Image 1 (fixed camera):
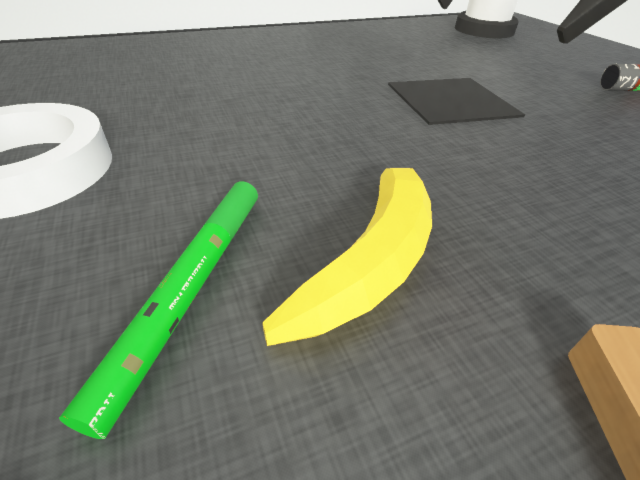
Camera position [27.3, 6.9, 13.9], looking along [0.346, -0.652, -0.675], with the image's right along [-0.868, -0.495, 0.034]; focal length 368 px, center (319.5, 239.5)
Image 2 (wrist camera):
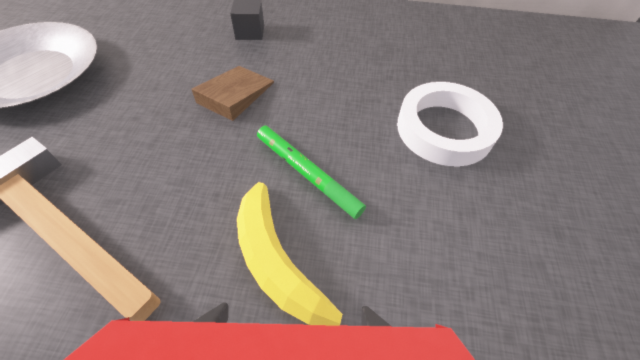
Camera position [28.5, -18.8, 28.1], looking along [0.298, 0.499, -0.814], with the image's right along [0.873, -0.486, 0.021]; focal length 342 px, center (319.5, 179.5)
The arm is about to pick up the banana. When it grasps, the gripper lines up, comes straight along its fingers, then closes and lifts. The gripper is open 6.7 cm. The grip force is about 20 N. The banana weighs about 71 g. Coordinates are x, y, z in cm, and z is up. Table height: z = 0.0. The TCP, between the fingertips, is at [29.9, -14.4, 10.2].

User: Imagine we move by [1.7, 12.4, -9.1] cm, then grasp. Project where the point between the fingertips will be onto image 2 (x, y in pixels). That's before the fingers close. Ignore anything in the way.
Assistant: [254, 207]

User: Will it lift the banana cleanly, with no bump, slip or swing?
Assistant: Yes

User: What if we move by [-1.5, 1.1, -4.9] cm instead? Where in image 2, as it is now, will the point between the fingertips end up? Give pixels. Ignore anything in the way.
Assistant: [268, 330]

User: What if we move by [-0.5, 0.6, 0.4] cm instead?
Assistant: [281, 305]

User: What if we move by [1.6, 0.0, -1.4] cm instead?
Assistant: [322, 305]

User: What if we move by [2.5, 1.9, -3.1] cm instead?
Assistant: [318, 278]
